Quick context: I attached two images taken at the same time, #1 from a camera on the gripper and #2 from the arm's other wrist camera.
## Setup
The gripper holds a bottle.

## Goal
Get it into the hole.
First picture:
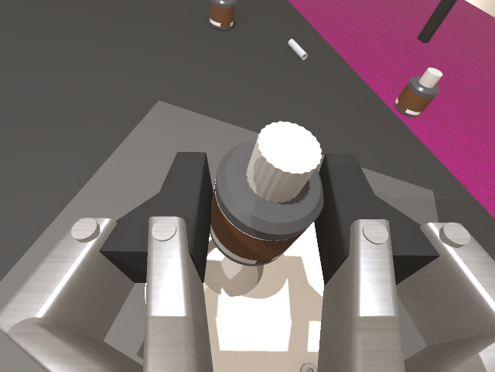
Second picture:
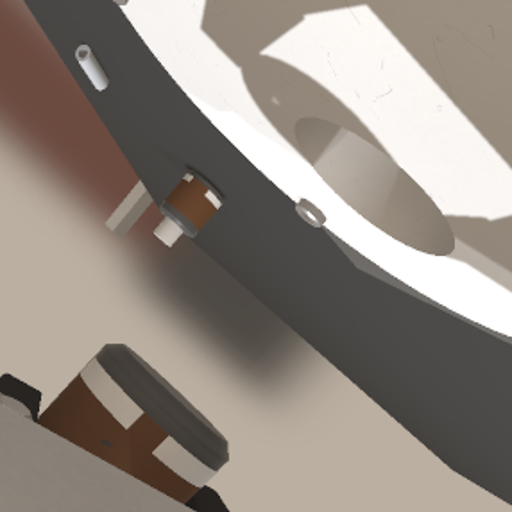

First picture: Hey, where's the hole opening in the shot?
(231, 262)
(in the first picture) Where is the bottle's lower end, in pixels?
(249, 226)
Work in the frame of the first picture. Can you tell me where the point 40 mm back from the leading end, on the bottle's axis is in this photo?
(287, 151)
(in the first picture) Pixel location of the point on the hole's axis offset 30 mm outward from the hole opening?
(240, 234)
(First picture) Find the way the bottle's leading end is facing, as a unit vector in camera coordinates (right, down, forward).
[-0.20, 0.52, 0.83]
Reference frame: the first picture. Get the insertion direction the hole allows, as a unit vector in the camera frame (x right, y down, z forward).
[-0.16, 0.58, 0.80]
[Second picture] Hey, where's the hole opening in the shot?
(370, 189)
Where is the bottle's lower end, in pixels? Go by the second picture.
(175, 392)
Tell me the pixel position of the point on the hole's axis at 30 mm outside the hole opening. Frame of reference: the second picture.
(230, 338)
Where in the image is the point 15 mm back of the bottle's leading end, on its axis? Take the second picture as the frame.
(113, 456)
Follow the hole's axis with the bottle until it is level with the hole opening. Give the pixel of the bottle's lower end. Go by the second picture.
(372, 181)
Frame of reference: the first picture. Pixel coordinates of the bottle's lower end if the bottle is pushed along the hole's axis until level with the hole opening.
(234, 268)
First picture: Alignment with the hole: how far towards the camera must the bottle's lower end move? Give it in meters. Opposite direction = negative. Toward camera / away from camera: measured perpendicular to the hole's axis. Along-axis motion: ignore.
-0.0024
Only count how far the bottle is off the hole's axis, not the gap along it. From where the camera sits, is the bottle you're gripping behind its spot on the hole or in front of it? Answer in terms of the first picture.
In front
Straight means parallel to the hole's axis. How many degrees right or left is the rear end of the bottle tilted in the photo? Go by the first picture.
3° right.
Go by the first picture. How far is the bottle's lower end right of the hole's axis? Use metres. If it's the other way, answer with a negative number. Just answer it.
0.0023
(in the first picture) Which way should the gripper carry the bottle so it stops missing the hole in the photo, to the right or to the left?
It should carry it to the left.
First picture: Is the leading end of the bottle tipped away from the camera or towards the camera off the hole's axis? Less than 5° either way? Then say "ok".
ok
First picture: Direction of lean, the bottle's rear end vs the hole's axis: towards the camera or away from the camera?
towards
